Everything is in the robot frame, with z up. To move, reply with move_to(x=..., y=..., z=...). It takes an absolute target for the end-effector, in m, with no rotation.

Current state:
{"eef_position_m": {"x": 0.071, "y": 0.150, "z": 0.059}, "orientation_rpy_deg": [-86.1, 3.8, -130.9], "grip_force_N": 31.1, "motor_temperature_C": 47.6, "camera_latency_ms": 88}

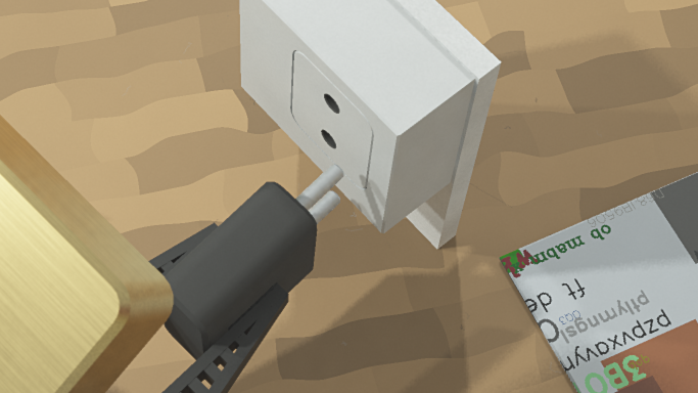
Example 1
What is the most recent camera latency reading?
88 ms
